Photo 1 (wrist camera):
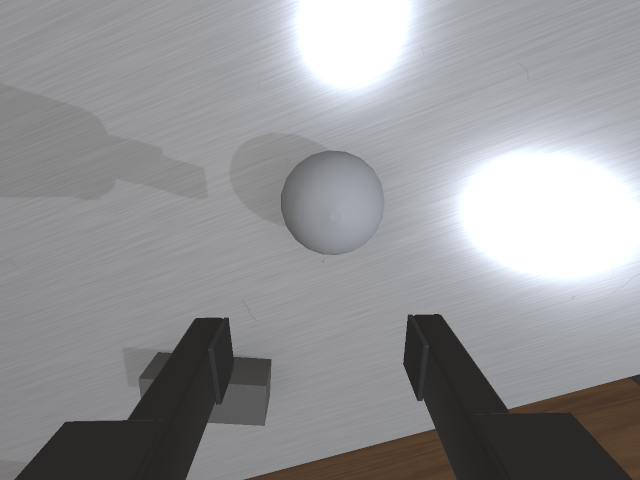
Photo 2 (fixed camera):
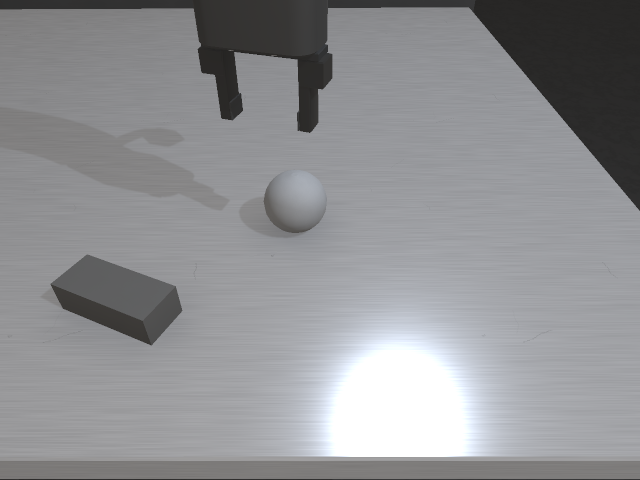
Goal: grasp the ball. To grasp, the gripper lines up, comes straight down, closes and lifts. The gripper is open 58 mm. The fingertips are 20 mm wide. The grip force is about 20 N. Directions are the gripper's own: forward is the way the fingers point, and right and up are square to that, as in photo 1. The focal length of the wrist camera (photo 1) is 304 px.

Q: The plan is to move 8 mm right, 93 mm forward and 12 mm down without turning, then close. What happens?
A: It slips out as the fingers close.
